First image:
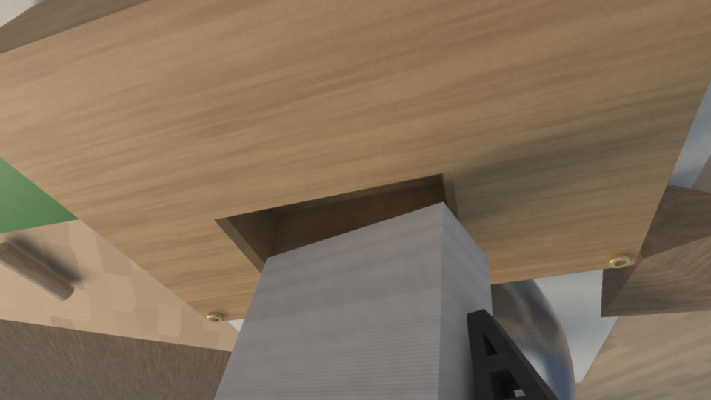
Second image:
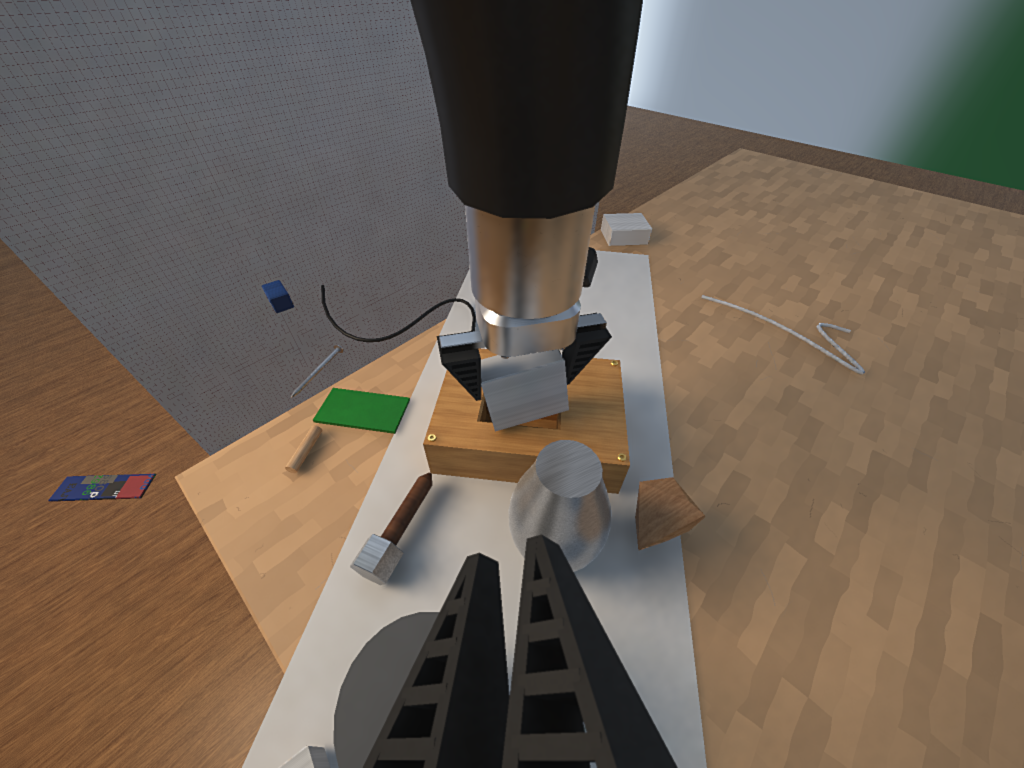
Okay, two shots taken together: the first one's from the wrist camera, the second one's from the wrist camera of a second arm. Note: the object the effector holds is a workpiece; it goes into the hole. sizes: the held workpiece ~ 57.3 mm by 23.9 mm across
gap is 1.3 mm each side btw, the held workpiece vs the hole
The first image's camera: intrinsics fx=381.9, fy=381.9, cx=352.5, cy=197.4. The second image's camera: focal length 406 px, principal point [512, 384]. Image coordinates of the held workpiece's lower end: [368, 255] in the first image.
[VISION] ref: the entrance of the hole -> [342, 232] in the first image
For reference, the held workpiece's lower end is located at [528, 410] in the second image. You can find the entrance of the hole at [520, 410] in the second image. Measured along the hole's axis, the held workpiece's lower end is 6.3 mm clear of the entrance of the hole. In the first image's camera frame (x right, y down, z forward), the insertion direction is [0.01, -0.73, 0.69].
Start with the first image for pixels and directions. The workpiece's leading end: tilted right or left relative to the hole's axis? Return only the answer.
right
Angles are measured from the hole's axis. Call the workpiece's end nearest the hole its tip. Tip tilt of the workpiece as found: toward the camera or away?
As found, the tip is tilted 2° toward the camera.
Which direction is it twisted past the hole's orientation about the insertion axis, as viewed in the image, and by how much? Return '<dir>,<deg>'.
counterclockwise,20
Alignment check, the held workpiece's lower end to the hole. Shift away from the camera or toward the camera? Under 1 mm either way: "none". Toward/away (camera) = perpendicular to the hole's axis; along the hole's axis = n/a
toward
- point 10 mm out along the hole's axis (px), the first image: [341, 262]
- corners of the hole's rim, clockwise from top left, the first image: [224, 222], [444, 178], [455, 242], [266, 273]
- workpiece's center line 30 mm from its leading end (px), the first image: [349, 368]
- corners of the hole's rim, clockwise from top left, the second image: [485, 394], [559, 401], [557, 427], [479, 419]
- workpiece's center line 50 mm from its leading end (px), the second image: [518, 361]
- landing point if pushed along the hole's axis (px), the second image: [527, 415]
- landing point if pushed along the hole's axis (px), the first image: [368, 237]
